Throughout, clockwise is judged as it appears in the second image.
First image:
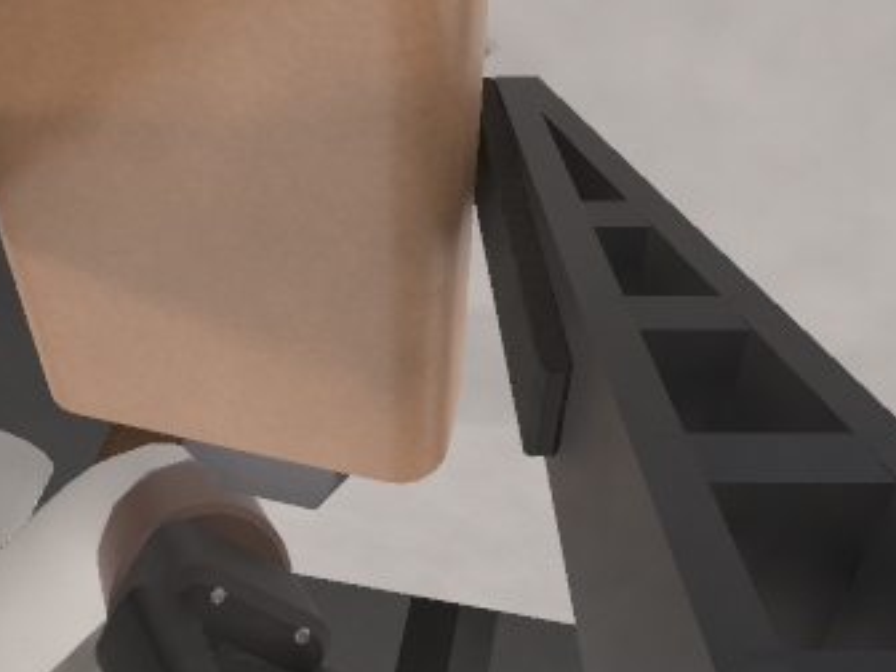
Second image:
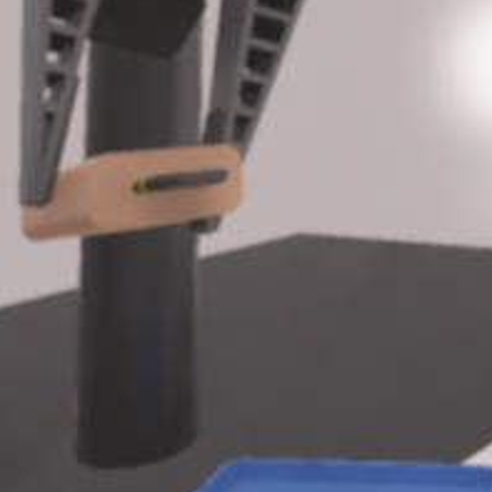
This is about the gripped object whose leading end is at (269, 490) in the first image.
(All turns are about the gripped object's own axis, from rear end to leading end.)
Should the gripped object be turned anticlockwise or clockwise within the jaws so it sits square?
Clockwise
